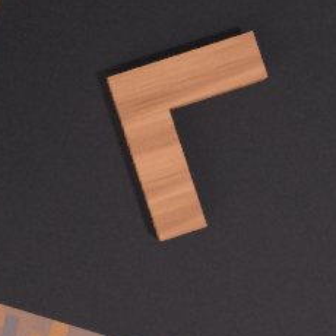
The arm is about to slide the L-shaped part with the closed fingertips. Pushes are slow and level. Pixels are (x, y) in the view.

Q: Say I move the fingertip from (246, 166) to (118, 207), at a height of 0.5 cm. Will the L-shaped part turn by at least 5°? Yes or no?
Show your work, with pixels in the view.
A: In the view, it goes mostly left.
The center of mass is at (176, 121).
The push's line passes below the center of mass.
Pushing left, below the center of mass, turns it clockwise.
Answer: Yes
